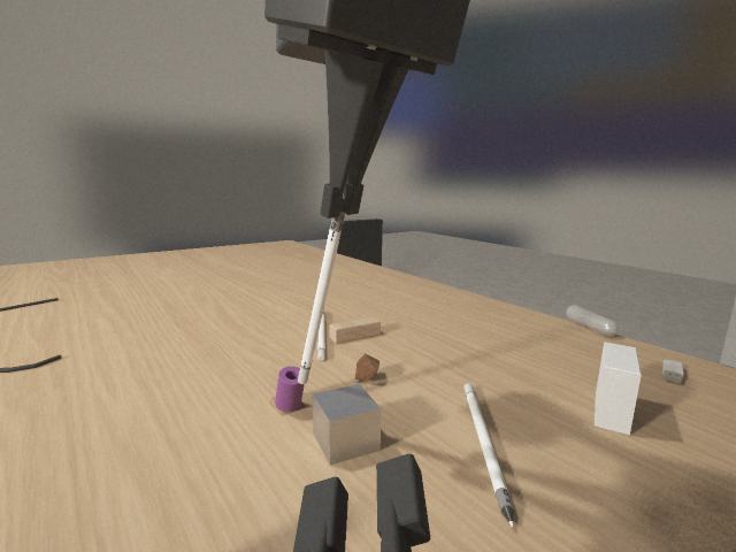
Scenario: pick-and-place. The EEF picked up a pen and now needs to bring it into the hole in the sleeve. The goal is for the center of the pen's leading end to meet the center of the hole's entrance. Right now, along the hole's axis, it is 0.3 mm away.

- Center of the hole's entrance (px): (292, 374)
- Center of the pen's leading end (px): (302, 381)
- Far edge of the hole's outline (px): (292, 370)
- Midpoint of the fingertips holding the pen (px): (339, 213)
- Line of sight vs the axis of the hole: 49°
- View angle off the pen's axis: 50°
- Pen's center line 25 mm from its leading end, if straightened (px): (306, 355)
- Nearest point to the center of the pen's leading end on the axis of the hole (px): (292, 374)
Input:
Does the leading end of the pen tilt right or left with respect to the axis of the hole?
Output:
Left
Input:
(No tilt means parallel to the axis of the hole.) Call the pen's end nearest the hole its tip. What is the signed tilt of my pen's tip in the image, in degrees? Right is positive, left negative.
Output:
-2°
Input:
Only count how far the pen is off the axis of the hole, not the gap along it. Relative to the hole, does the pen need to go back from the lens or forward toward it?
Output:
Back from the lens, 7 mm.
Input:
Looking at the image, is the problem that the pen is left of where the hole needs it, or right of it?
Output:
It's right of it.
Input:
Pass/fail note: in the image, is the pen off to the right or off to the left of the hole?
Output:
Off to the right
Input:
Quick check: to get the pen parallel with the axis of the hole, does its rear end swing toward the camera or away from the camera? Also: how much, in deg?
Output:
Toward, 2°
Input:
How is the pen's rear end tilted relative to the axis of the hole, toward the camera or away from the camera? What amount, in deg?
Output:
Away, 2°
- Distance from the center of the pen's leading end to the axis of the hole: 11 mm
